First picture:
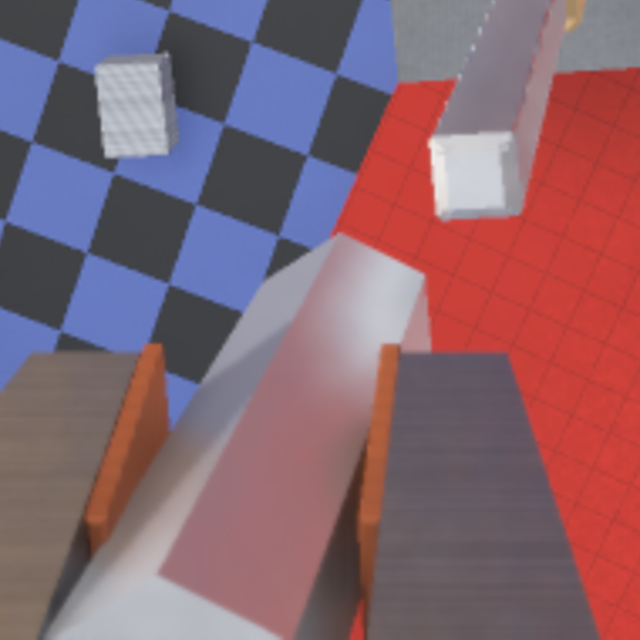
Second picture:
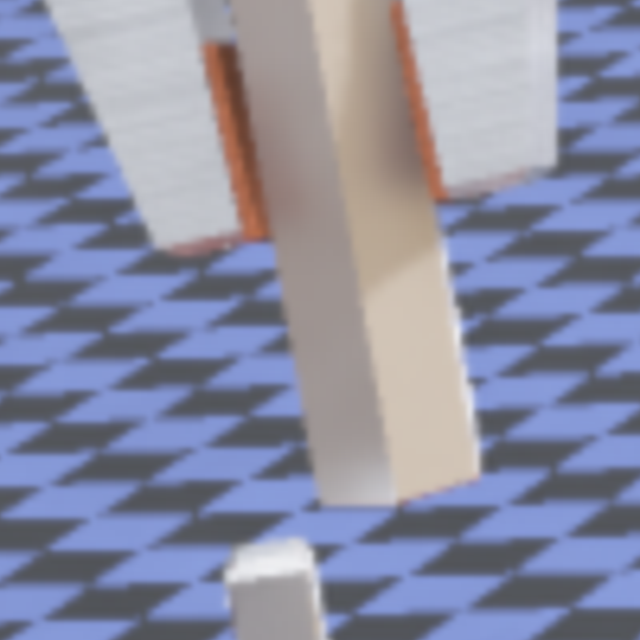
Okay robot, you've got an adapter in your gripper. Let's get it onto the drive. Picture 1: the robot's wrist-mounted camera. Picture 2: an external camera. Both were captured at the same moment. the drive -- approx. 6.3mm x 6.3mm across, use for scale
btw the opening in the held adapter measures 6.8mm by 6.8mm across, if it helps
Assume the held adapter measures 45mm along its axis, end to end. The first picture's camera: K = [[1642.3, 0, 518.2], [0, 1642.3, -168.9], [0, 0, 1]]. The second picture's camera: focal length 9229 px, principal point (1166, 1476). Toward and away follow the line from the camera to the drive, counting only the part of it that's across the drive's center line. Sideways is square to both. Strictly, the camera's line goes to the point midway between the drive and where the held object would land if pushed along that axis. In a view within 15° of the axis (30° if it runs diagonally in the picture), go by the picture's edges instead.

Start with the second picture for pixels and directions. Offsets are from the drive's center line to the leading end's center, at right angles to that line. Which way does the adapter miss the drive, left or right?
right
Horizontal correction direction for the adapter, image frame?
left
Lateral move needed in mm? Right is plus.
-10.7 mm
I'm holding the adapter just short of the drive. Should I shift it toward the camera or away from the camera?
I should shift it toward the camera.
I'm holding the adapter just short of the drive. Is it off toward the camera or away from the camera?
It's off away from the camera.
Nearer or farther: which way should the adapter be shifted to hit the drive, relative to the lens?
Nearer
